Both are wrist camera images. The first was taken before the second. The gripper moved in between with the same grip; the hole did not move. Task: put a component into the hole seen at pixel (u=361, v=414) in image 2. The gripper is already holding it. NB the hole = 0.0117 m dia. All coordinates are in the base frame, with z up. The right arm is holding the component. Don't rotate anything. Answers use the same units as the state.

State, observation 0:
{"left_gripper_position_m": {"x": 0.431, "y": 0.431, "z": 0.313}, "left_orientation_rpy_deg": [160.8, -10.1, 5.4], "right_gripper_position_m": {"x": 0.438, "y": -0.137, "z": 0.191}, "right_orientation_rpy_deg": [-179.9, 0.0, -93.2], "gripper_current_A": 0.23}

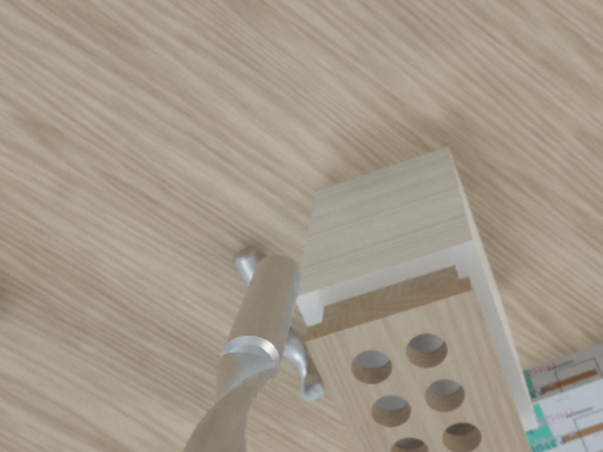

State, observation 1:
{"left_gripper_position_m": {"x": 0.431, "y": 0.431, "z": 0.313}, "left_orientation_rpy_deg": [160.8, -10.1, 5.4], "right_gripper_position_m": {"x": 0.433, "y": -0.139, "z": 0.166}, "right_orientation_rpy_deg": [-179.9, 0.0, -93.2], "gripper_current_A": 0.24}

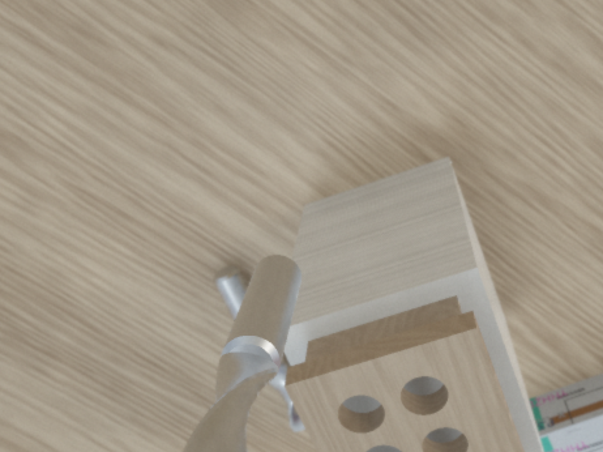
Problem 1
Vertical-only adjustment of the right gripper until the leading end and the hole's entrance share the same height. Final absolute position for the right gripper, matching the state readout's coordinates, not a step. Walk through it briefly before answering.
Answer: Now at {"x": 0.433, "y": -0.139, "z": 0.166}
Move by {"x": 0.000, "y": 0.000, "z": -0.001}
x: 0.433 + 0.000 = 0.433
y: -0.139 + 0.000 = -0.139
z: 0.166 - 0.001 = 0.165
Final answer: {"x": 0.433, "y": -0.139, "z": 0.165}

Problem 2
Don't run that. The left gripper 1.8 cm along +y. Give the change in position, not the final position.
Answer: {"x": 0.000, "y": 0.018, "z": 0.000}
